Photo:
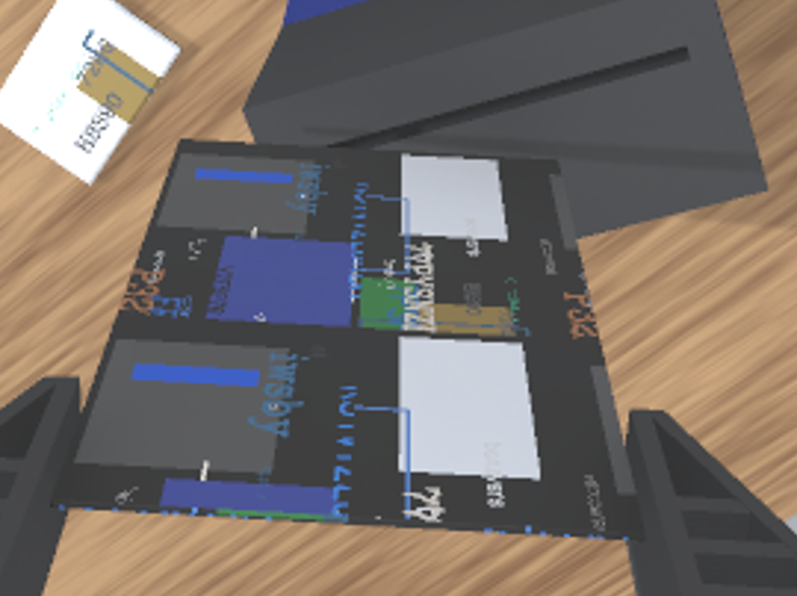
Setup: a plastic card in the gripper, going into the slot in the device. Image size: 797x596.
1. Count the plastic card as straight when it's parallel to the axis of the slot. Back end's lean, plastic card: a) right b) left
a
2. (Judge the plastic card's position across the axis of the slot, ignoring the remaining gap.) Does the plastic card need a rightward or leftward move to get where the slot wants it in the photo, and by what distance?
Rightward, 16.9 mm
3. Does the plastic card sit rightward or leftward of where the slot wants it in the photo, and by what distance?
Leftward, 16.9 mm
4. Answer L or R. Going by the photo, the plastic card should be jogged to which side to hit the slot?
R
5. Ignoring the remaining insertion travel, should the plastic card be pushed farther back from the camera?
No.
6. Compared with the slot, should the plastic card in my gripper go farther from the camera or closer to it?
It should go closer to the camera.
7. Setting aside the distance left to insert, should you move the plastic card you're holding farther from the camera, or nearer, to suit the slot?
Nearer
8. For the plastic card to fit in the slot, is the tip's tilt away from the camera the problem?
Yes
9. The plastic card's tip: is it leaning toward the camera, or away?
away
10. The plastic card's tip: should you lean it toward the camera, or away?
toward
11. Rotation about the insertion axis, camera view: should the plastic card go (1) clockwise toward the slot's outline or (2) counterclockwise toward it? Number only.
2
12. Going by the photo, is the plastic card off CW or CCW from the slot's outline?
It's off 22° CW.
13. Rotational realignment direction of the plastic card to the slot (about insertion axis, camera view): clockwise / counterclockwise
counterclockwise
